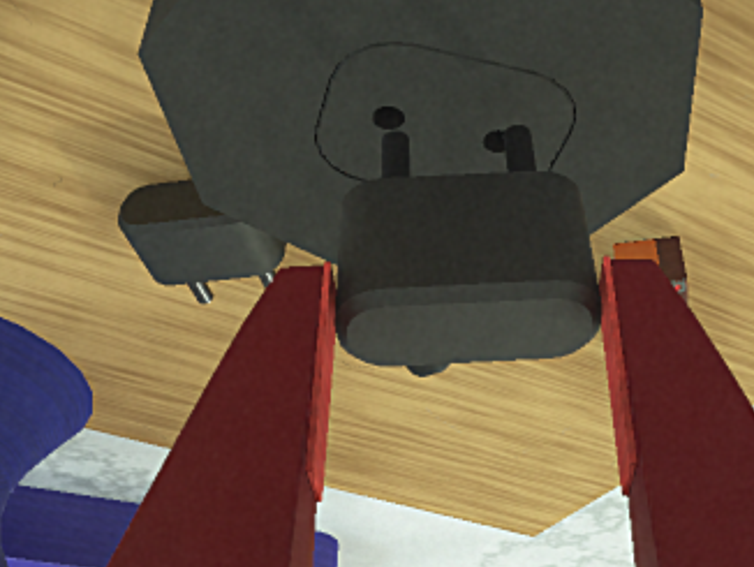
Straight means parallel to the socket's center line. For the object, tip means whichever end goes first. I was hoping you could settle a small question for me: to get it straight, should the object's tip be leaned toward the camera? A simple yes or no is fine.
Yes
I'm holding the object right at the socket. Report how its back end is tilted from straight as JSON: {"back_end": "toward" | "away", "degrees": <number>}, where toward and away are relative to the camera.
{"back_end": "toward", "degrees": 5}
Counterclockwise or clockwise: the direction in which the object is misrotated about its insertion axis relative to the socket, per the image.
counterclockwise
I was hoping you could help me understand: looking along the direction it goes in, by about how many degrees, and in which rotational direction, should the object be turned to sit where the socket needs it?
18° clockwise
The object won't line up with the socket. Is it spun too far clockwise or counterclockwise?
It's spun 18° too far counterclockwise.
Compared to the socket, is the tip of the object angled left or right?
Left.
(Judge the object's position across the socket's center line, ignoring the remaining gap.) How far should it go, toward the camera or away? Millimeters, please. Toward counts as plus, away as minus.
-5.6 mm
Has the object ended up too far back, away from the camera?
No
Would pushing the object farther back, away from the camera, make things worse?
No
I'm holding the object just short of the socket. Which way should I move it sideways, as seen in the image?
Left.
